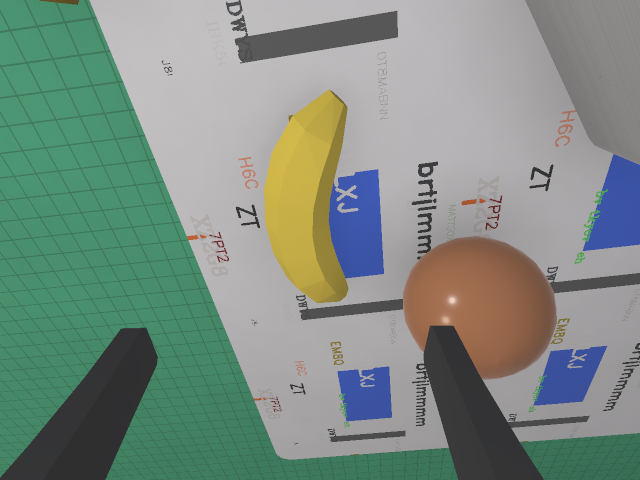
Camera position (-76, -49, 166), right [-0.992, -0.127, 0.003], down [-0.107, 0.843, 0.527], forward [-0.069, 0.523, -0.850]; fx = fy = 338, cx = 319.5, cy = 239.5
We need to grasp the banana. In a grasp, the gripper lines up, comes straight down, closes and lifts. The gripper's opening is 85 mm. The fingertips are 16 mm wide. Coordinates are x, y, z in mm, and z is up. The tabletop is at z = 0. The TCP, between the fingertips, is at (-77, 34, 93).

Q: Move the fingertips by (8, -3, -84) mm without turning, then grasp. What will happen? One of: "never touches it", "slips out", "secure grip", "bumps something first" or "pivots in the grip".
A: secure grip

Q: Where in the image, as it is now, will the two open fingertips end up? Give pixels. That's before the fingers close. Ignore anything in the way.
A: (204, 209) and (369, 208)
